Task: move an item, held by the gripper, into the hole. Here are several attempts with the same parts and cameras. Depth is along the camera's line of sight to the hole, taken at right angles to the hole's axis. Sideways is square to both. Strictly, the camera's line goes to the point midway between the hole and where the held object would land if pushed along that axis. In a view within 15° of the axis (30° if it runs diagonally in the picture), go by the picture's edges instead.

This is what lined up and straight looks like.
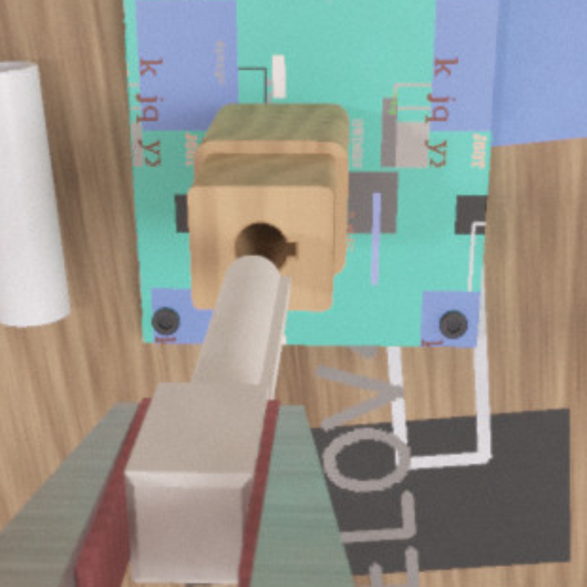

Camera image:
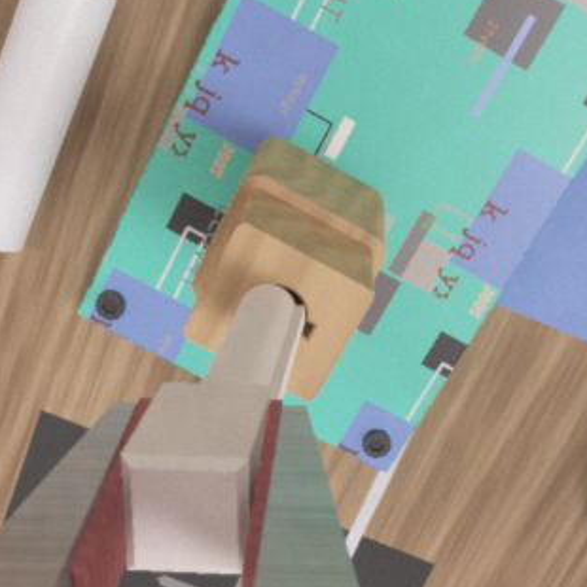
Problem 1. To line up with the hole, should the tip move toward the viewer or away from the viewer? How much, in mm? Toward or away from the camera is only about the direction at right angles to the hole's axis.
Away, 0.6 mm
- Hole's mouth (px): (277, 314)
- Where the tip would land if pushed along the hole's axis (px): (268, 308)

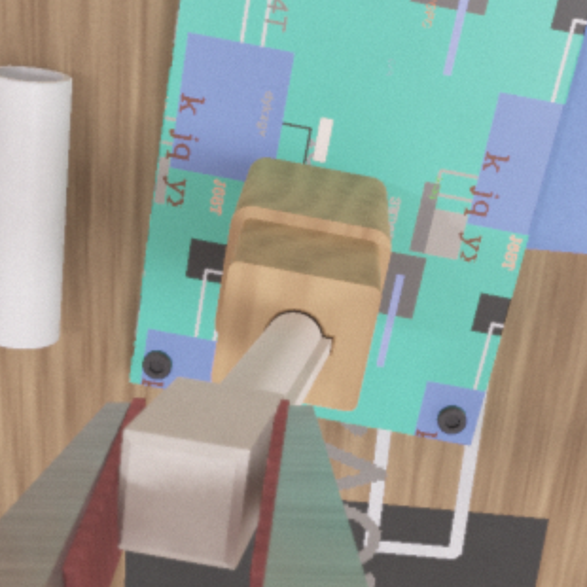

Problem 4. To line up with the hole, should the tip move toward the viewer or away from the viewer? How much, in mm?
0.0 mm
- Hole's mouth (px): (294, 338)
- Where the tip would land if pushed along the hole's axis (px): (294, 338)

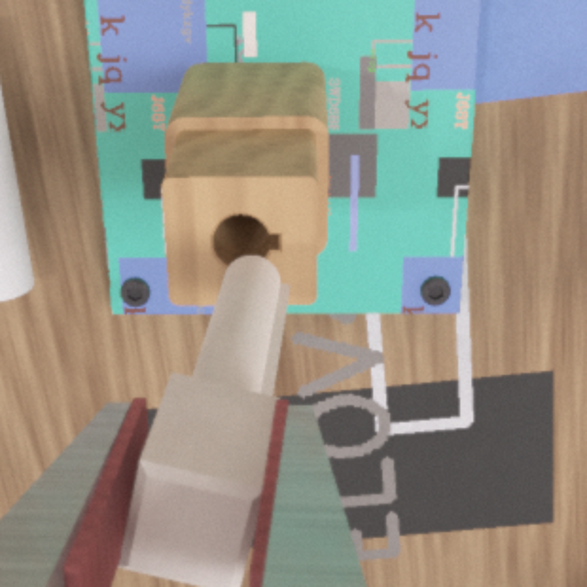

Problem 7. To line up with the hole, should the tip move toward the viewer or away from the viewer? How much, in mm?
Toward, 3.5 mm
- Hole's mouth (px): (241, 243)
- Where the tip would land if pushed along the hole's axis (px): (253, 266)

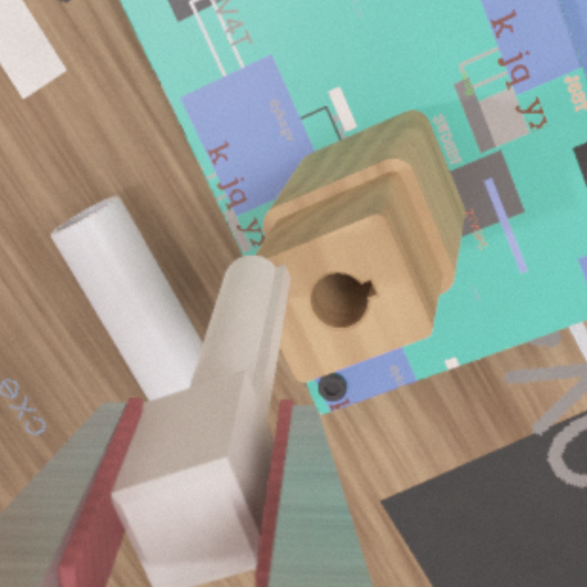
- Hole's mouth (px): (338, 301)
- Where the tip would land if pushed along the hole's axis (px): (256, 275)

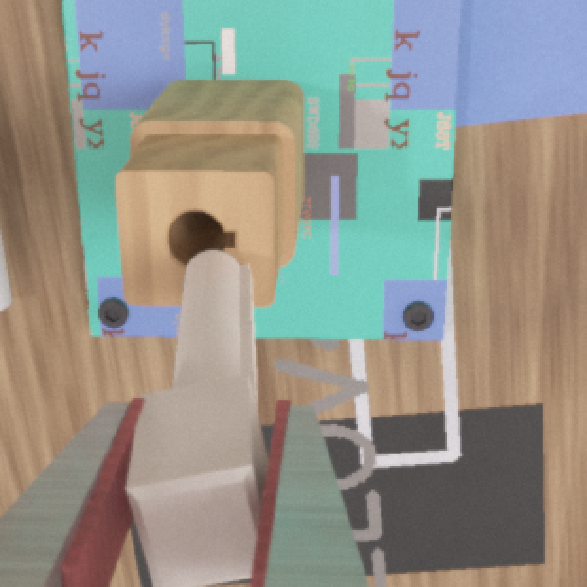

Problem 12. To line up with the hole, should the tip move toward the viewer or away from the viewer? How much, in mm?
Toward, 3.7 mm
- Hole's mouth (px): (196, 240)
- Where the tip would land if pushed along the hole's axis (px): (215, 273)

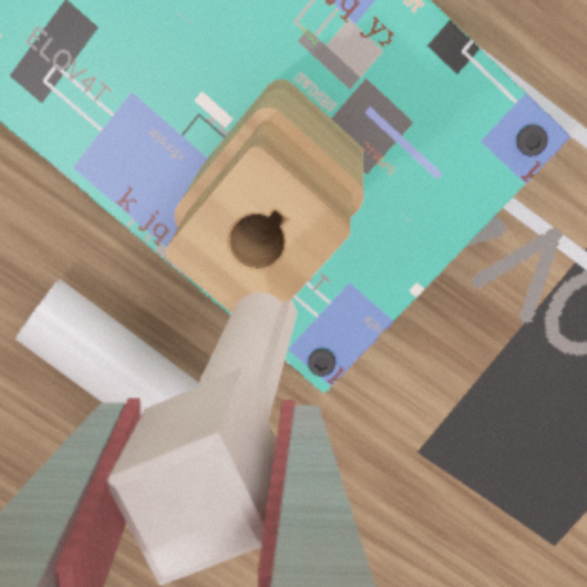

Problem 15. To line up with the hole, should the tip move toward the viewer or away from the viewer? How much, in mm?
Toward, 7.7 mm
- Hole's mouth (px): (256, 242)
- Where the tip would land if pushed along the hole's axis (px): (266, 294)

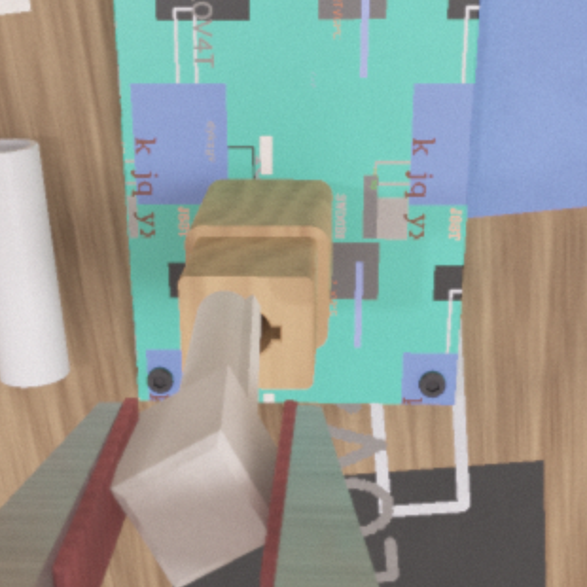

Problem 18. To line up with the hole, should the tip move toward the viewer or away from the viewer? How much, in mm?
Away, 11.1 mm
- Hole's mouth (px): (246, 333)
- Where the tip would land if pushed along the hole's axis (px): (239, 267)
